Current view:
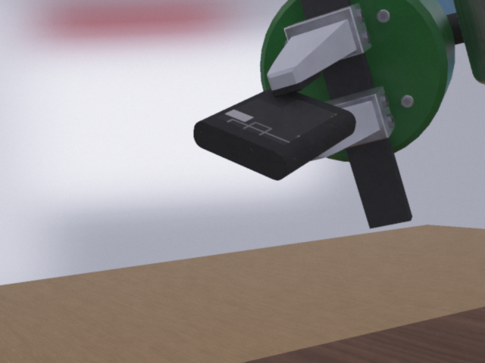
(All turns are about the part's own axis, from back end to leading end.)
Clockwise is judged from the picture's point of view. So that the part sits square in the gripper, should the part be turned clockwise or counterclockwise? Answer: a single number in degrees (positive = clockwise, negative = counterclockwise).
-30
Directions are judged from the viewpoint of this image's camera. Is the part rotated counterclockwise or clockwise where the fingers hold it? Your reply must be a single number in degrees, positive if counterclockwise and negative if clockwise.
-30
